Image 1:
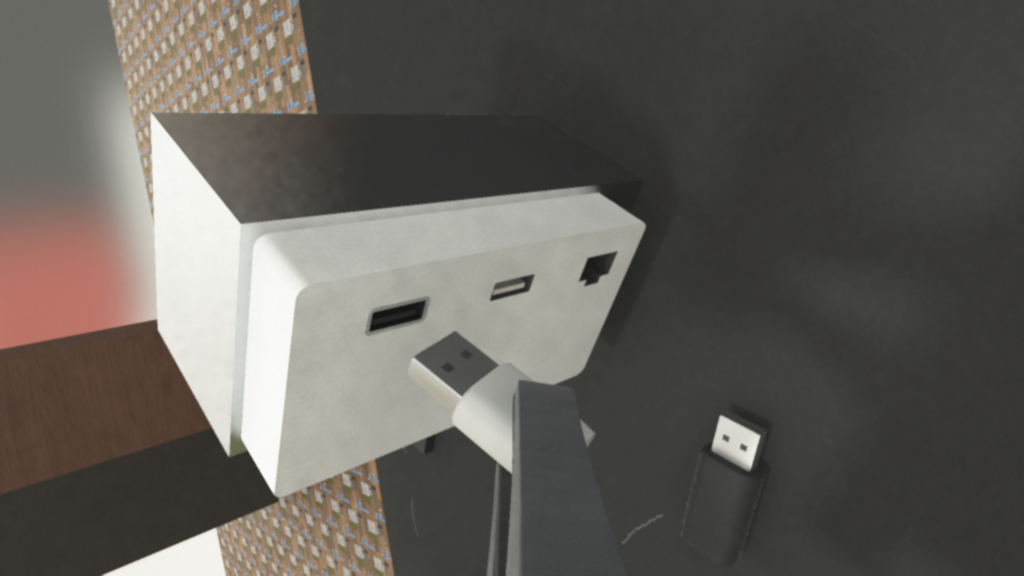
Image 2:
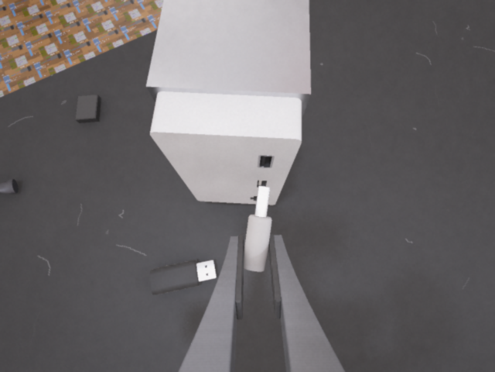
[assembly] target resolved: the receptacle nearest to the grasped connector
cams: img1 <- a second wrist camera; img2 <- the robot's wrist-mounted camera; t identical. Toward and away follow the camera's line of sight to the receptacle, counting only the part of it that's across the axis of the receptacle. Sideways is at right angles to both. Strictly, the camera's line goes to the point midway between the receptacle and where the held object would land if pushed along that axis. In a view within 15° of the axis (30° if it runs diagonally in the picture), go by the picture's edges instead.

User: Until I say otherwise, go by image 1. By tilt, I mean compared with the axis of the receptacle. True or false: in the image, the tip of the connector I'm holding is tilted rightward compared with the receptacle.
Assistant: False
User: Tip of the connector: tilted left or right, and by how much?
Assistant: Left by 7°
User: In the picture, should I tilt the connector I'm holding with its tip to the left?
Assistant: No
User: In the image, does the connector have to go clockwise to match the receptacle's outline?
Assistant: Yes.
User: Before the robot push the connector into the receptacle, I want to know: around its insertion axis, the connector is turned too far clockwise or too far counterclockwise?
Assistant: Too far counterclockwise
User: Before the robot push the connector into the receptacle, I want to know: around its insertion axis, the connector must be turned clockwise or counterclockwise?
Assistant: Clockwise
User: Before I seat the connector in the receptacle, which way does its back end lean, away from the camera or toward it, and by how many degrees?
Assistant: Away from the camera, by 13 degrees.
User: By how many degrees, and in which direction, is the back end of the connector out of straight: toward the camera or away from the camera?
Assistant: 13°, away from the camera
